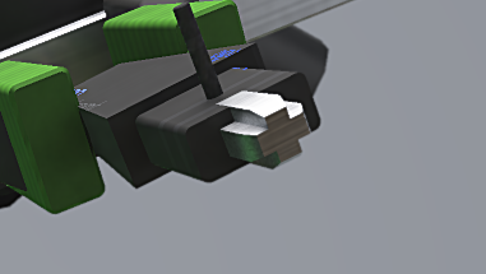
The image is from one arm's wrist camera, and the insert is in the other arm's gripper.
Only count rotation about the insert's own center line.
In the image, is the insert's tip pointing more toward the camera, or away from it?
toward

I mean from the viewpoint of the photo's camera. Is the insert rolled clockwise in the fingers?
no
